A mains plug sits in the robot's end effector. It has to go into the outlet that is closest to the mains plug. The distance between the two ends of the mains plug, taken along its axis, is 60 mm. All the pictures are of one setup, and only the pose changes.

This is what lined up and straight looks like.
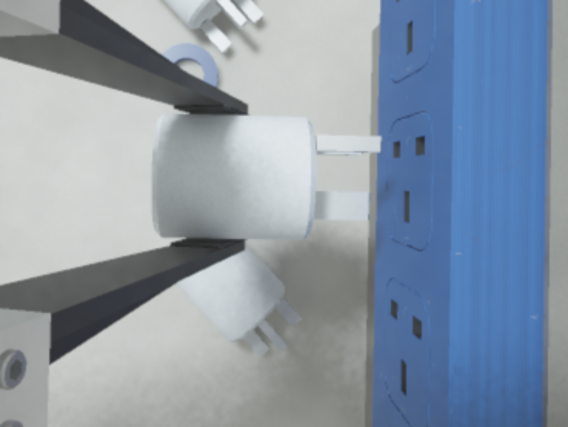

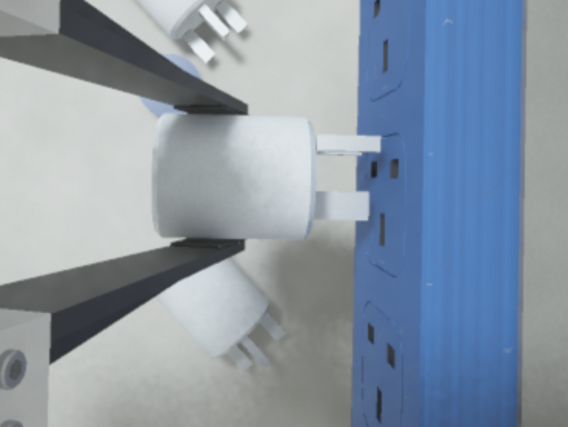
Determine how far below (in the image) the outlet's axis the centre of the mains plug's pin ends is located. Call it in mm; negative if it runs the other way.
-6.5

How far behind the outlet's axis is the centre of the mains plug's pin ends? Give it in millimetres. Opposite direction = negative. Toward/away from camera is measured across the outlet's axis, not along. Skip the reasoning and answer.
+3.8

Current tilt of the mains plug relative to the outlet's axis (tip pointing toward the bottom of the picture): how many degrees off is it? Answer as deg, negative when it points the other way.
0.0

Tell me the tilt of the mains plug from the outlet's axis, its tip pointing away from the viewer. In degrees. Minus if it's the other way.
0.0
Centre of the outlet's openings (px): (382, 203)

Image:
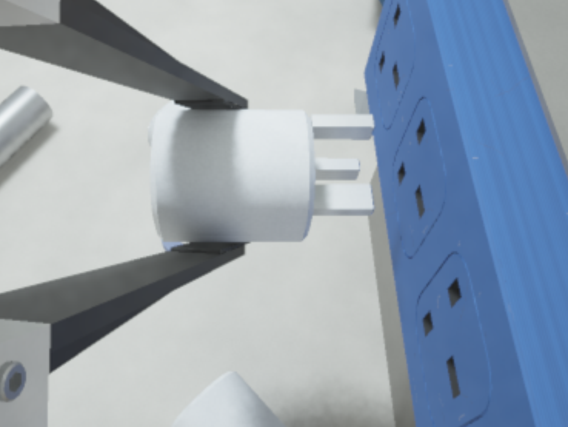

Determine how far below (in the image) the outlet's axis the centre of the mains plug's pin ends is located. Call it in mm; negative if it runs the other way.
-0.5

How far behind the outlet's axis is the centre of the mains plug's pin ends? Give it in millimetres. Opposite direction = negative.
-3.5

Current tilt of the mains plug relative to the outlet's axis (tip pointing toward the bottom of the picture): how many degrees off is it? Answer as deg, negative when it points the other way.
-1.1

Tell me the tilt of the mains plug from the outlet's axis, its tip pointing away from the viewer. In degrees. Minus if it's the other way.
-0.7
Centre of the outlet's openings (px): (415, 179)

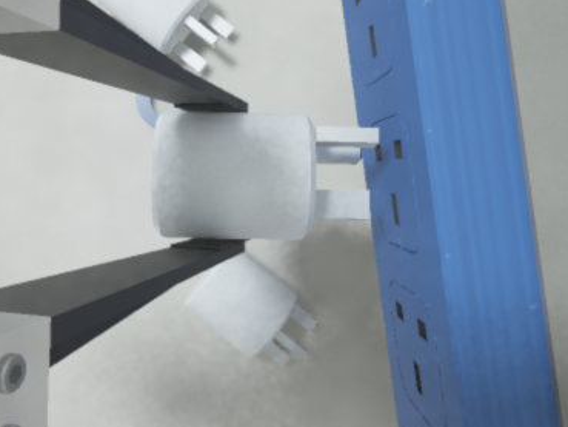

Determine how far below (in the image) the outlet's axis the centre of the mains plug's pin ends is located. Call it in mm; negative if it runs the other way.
-2.0

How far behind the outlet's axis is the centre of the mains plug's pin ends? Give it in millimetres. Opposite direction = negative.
-0.4

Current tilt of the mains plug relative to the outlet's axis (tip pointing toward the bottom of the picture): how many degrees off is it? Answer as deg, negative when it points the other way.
+8.7

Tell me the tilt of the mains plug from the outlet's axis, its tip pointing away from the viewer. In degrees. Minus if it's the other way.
+1.2
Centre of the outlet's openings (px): (391, 183)

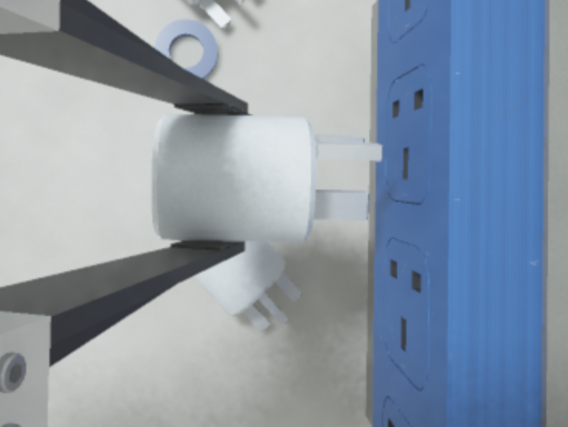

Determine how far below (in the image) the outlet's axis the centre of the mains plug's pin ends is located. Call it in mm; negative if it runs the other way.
+12.4

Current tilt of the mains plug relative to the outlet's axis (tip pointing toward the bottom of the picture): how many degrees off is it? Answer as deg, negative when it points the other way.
+0.3

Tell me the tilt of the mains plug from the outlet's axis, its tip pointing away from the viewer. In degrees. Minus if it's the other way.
+0.2
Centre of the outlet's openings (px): (405, 137)

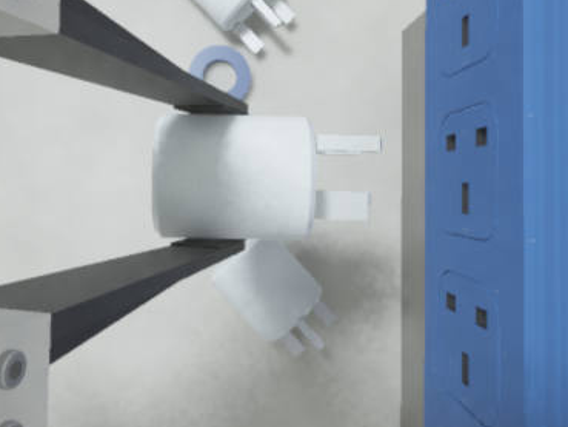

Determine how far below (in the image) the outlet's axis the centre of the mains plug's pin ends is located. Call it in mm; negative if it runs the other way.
+2.4

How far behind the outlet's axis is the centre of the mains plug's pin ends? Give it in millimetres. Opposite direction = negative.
-0.1

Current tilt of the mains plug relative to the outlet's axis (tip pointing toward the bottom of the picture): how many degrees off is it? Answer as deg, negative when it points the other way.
+0.4

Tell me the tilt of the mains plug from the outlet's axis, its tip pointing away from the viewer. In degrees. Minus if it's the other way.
0.0
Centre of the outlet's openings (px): (464, 172)

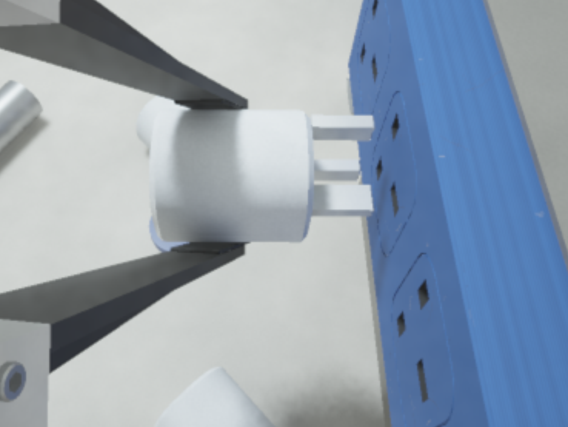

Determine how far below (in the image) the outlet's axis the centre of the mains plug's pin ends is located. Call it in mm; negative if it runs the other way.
+0.5

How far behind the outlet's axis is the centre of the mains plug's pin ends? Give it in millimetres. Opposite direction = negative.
-0.1

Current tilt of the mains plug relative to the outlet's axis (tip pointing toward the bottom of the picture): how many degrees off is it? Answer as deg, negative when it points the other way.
0.0

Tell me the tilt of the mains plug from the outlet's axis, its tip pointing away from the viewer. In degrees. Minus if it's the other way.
-0.2
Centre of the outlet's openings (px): (390, 176)

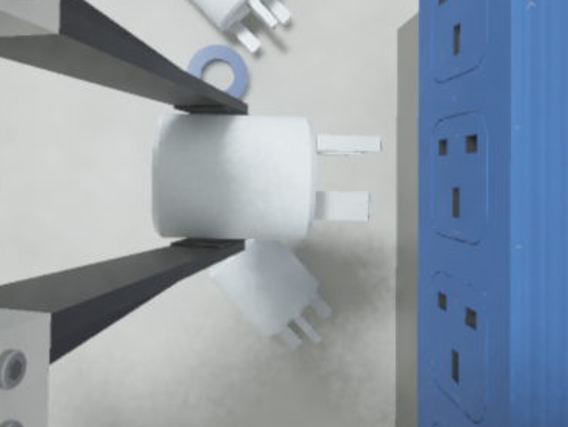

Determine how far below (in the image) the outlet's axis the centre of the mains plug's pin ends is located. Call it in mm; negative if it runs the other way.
+0.9

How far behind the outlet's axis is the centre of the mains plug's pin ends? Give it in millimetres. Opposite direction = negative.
-5.7

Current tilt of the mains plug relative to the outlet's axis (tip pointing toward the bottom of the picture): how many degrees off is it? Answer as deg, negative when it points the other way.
+0.9

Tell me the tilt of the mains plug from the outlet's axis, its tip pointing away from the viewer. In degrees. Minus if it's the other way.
-0.2
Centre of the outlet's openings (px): (455, 177)
